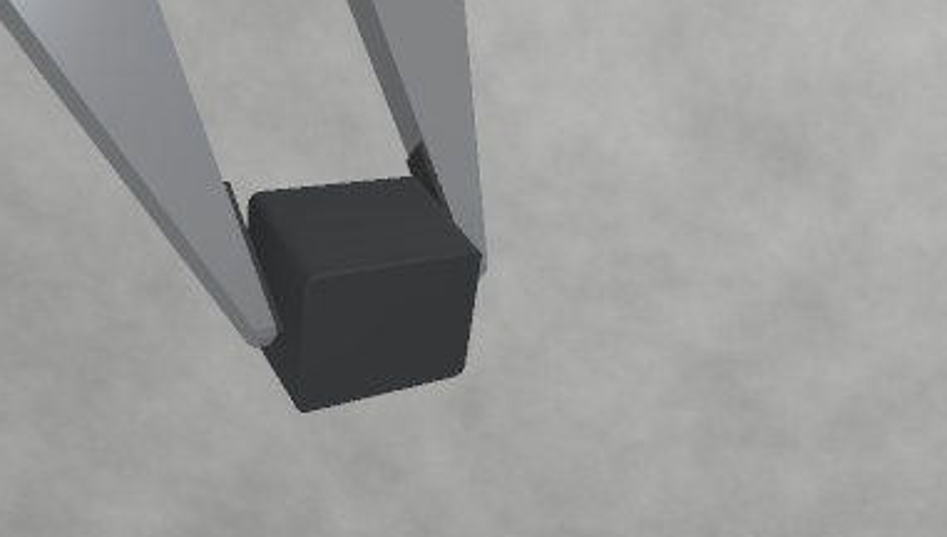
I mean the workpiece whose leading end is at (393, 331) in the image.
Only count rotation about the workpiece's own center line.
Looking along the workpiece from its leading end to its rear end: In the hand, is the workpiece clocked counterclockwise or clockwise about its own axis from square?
Clockwise
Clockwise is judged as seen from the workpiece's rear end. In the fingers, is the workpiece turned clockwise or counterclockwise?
Counterclockwise
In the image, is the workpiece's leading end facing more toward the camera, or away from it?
Toward
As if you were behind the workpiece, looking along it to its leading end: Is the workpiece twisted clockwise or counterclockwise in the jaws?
Counterclockwise
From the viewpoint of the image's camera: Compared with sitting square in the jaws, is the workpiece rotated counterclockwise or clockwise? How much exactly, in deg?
Clockwise, 8 deg
